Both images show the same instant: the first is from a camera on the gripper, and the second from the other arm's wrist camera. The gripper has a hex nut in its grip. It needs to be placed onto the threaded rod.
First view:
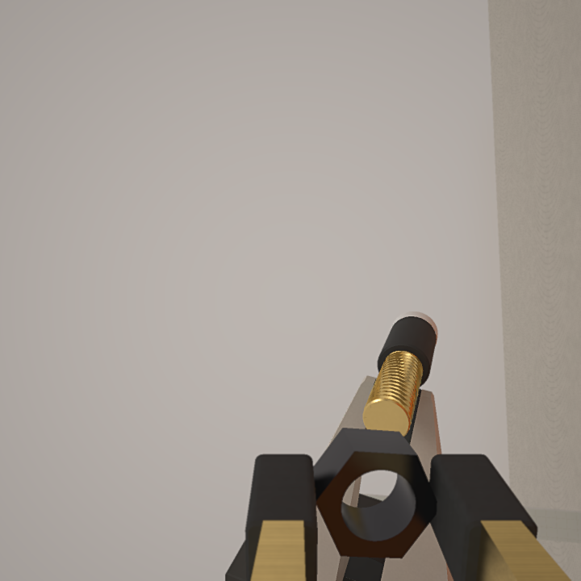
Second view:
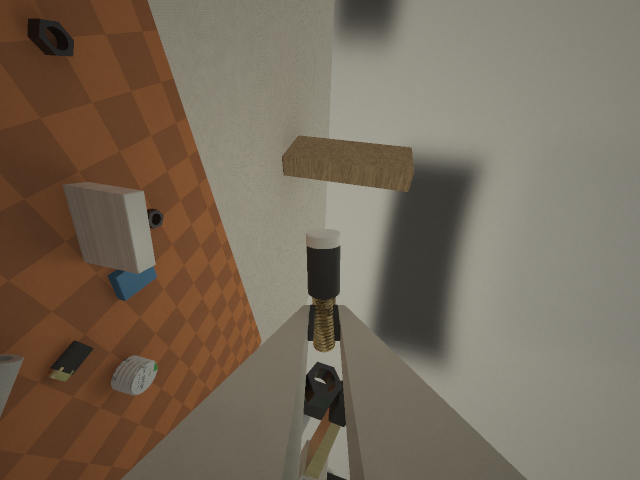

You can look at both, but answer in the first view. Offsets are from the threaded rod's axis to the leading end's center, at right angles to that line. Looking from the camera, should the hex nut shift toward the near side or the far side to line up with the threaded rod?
Far side
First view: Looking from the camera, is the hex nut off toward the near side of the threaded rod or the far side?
Near side
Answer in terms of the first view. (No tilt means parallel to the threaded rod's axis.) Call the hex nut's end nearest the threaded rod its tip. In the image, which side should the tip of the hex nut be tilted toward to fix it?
Right
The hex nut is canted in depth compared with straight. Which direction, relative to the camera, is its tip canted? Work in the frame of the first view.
Away from the camera
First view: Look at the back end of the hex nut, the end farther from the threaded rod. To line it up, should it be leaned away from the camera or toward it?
Away
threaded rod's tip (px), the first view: (385, 420)
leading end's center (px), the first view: (364, 476)
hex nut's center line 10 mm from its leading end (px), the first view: (378, 505)
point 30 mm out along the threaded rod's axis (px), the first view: (358, 504)
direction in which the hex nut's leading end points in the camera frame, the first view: [-0.10, -0.14, 0.99]
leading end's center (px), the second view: (325, 379)
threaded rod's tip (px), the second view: (324, 345)
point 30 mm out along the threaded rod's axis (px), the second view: (324, 390)
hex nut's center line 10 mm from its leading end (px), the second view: (318, 388)
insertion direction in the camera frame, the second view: [-0.01, -0.96, -0.27]
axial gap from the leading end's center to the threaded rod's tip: 25.7 mm
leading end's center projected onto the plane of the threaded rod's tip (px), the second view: (324, 341)
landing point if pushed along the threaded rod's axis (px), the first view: (386, 410)
